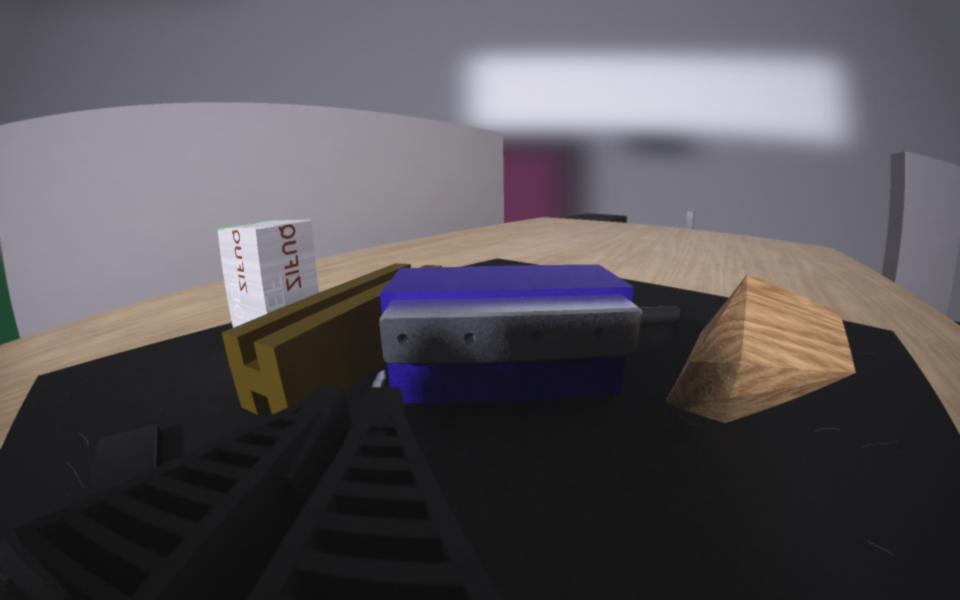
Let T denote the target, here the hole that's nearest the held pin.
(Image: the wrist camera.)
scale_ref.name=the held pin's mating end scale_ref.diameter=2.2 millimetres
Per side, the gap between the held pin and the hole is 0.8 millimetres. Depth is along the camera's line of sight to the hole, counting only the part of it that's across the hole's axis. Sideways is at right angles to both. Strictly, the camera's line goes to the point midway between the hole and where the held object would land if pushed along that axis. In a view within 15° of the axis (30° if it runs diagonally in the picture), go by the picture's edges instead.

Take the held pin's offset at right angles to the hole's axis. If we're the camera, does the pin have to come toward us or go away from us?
away from us

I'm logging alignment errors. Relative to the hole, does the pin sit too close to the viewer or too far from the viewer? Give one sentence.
It sits too close to the viewer.

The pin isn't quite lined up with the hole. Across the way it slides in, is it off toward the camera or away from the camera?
toward
